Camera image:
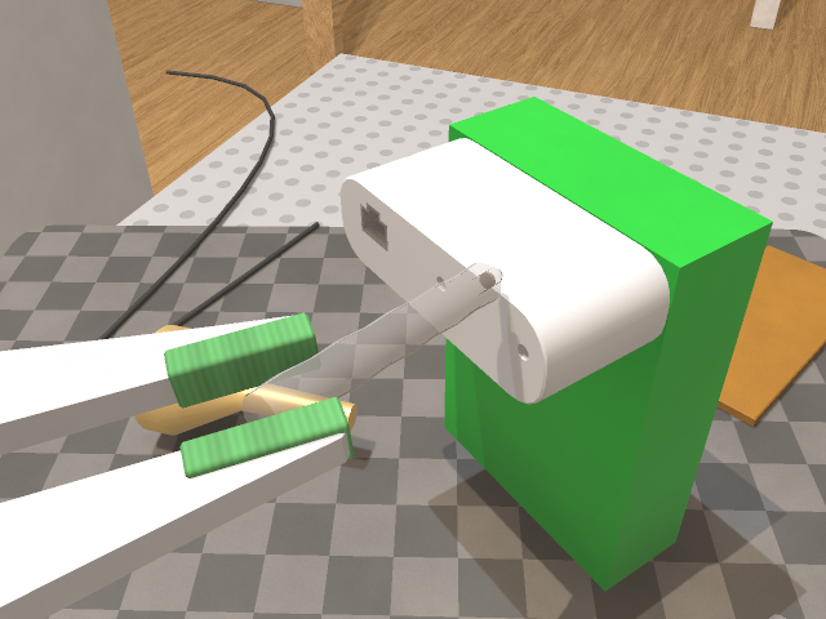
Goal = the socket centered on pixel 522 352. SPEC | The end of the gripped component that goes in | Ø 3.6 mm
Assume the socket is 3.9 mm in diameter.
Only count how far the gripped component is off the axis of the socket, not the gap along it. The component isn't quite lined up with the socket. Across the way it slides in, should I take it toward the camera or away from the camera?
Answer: away
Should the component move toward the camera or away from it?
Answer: away
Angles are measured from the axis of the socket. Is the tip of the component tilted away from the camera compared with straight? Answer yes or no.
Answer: yes
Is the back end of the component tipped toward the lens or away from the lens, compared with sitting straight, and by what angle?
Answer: Toward the lens, 19°
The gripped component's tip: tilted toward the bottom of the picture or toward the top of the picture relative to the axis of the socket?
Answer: up
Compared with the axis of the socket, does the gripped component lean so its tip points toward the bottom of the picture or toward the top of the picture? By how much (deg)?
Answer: 6° up
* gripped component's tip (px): (497, 274)
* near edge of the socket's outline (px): (527, 350)
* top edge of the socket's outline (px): (519, 344)
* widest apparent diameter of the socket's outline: 17 px
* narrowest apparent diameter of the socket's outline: 9 px
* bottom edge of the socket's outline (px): (526, 359)
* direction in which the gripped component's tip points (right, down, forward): [0.62, -0.36, 0.70]
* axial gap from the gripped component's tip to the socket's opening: 1.5 mm
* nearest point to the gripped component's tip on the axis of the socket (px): (517, 354)
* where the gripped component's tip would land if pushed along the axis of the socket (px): (502, 271)
